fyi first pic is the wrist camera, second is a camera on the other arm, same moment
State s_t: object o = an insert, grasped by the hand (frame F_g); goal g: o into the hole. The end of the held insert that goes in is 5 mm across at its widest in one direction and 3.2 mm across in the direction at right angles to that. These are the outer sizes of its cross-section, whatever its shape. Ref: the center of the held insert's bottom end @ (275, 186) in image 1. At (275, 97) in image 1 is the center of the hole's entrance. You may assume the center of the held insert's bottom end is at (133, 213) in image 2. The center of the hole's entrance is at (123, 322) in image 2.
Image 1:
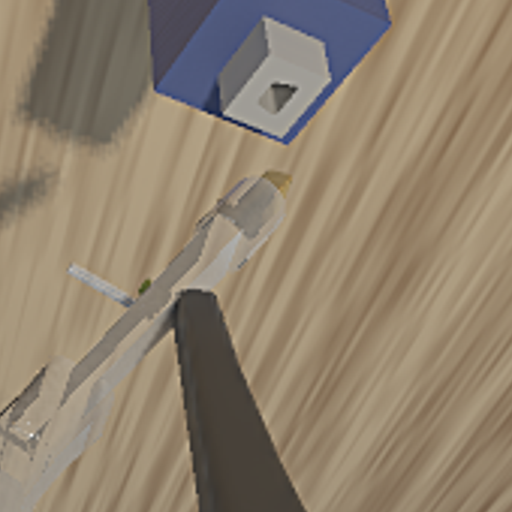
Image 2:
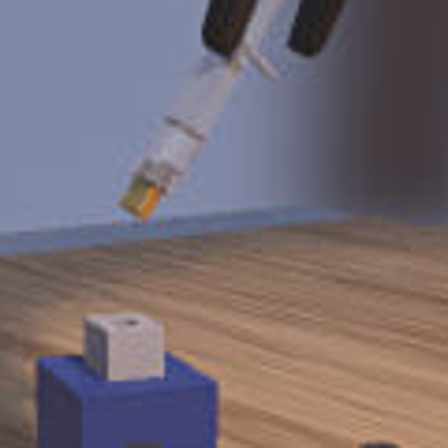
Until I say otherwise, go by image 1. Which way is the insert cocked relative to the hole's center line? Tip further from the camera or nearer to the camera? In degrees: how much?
22.1 degrees further
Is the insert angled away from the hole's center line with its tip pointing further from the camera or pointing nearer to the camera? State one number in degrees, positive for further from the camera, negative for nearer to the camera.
+22.1
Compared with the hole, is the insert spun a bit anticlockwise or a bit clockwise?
anticlockwise
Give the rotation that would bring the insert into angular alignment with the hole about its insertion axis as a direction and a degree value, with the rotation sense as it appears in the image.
clockwise 16.8 deg
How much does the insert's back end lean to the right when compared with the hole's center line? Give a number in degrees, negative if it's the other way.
-26.5
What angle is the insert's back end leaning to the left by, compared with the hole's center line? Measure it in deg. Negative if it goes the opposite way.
+26.5
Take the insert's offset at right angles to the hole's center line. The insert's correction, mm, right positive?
1.7 mm
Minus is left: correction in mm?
1.7 mm
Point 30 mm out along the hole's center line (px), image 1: (304, 278)
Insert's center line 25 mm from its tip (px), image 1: (177, 290)
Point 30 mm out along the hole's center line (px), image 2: (123, 118)
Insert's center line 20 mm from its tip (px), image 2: (202, 98)
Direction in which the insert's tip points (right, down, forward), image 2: [-0.51, 0.86, -0.02]
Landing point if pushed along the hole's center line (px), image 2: (133, 320)
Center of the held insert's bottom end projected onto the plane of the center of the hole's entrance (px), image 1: (261, 94)
